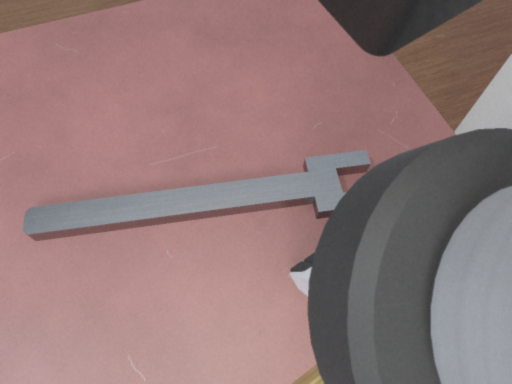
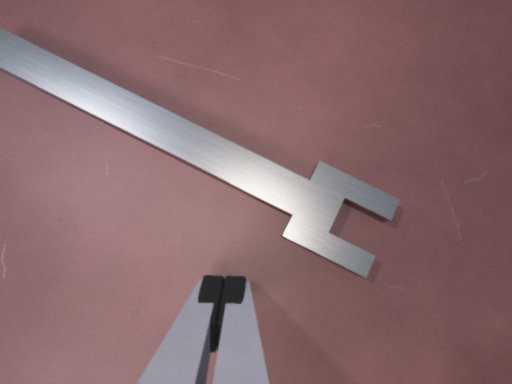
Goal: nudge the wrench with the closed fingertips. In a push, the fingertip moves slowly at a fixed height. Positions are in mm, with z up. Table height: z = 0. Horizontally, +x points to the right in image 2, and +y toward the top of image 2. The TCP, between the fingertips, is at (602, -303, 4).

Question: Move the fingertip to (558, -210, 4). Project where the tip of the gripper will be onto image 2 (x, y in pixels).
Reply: (125, 65)

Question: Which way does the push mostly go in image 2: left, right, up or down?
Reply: up

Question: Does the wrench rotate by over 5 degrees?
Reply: Yes
